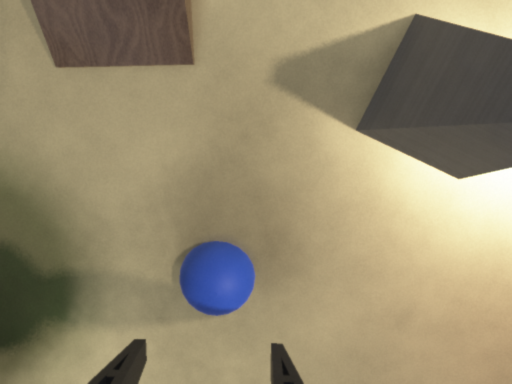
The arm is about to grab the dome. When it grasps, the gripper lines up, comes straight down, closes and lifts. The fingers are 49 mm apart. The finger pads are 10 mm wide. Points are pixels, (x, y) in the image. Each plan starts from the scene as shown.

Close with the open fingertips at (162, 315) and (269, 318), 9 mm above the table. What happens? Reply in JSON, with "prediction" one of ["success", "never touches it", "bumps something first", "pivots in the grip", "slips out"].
{"prediction": "slips out"}

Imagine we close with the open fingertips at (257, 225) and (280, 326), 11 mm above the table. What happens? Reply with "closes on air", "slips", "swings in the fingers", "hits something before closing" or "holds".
closes on air
